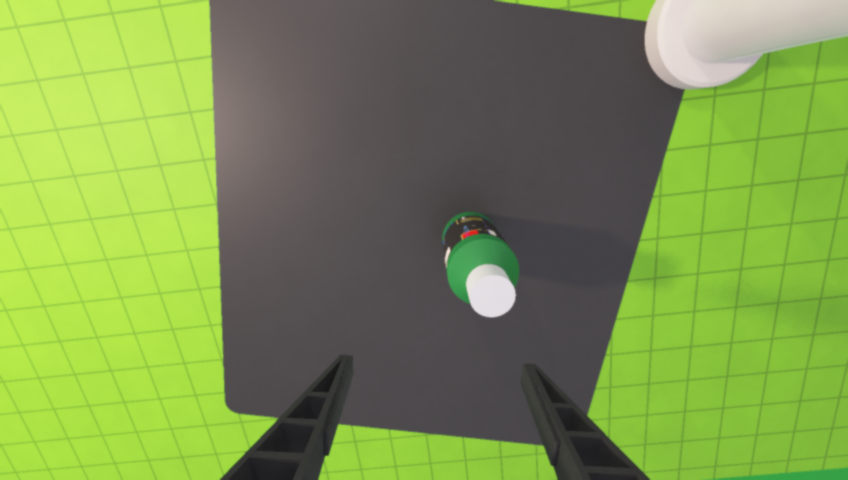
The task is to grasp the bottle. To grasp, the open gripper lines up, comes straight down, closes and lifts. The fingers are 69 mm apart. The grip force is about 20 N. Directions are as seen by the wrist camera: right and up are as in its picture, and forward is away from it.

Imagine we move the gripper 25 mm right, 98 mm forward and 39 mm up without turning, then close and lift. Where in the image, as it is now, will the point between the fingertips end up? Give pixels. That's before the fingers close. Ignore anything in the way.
(470, 261)

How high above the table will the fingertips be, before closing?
101 mm

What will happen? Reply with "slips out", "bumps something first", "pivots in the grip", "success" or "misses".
slips out
